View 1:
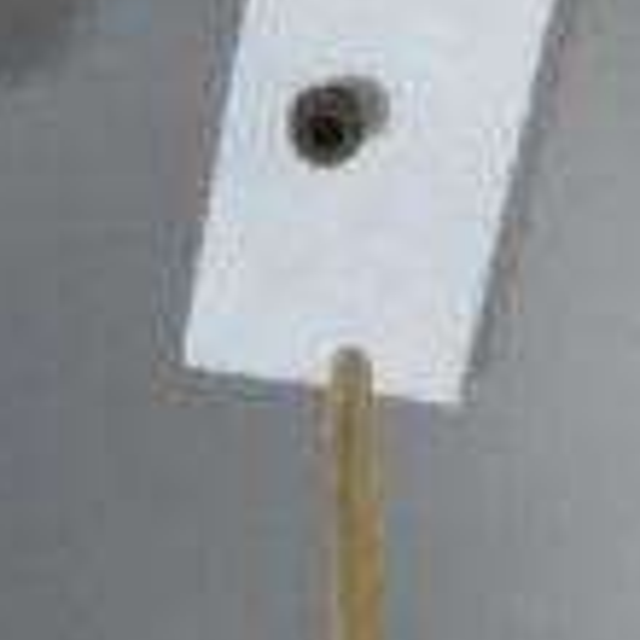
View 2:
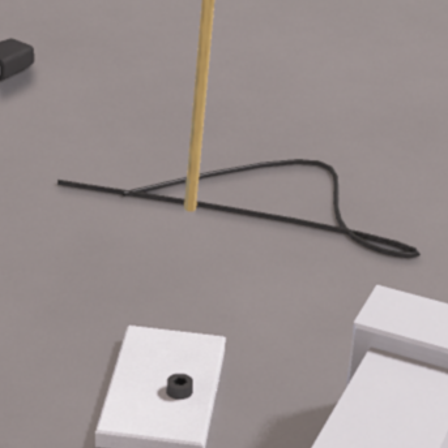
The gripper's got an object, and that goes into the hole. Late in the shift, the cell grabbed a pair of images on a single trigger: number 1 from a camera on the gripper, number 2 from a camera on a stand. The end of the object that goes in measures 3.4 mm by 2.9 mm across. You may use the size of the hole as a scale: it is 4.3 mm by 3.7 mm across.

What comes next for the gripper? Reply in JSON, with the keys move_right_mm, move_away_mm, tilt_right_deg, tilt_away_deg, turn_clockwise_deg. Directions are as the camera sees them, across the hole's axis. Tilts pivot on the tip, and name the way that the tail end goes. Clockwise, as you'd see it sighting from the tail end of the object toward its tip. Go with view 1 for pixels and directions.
{"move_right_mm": -0.2, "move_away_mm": 2.6, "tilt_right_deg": 2, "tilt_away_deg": -1, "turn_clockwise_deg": 12}
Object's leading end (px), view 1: (351, 362)
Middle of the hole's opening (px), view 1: (326, 131)
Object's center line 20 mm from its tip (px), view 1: (354, 489)
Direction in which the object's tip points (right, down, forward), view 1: [-0.08, -0.56, 0.82]
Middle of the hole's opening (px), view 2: (180, 380)
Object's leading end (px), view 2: (189, 209)
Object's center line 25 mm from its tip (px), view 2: (196, 129)
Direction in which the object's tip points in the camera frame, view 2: [-0.07, 0.86, 0.50]
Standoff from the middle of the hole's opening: 62.2 mm
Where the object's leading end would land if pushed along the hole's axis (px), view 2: (180, 386)
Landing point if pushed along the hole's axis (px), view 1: (326, 108)
